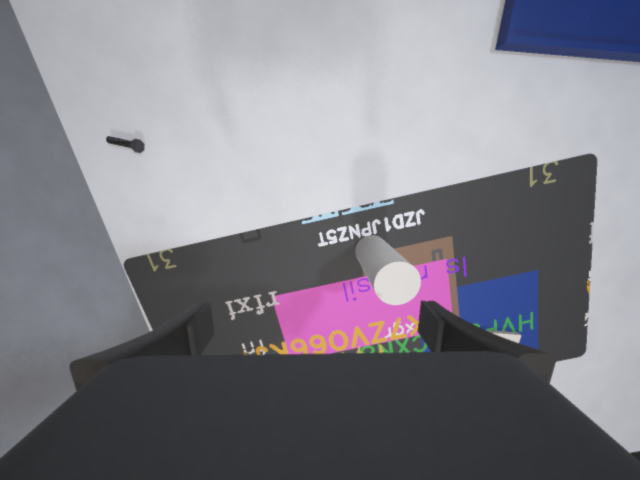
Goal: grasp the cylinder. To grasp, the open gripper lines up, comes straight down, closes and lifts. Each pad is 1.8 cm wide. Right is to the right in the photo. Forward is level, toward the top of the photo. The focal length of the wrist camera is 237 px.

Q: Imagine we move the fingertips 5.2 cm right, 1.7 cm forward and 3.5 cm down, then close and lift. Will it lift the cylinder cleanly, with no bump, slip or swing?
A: No.
